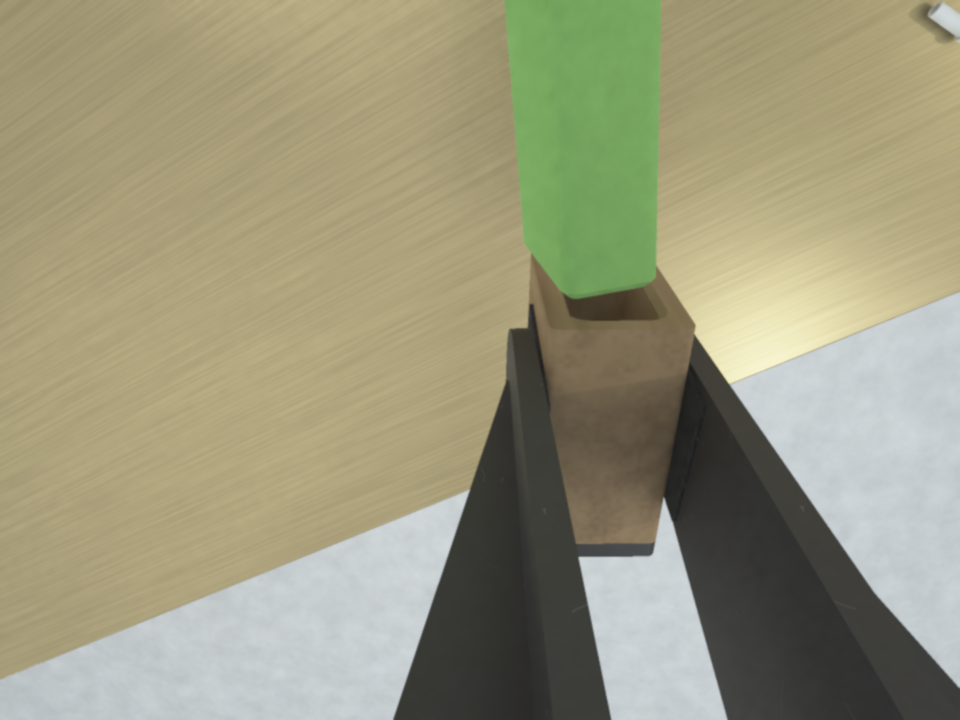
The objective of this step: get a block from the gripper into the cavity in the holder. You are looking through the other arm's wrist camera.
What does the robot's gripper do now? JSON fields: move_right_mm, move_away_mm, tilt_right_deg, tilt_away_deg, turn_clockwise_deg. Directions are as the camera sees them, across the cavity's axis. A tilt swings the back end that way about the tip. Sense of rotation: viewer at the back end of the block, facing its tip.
{"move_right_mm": 3.0, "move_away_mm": 13.0, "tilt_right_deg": 7, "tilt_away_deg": 1, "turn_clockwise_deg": 9}
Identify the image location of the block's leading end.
[584, 264]
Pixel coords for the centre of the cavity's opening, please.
[604, 284]
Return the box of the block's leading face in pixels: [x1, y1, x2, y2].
[529, 235, 650, 299]
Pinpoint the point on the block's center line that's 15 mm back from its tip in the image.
[580, 148]
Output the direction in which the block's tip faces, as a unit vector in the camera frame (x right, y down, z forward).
[0.11, 0.86, 0.49]
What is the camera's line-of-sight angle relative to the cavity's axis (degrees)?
67
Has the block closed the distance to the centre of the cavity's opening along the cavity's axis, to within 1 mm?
no
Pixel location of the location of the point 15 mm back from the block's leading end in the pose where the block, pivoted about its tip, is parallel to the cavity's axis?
[595, 148]
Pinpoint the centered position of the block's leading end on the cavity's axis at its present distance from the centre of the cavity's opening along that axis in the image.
[609, 233]
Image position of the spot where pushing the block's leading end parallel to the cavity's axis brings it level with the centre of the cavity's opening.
[579, 319]
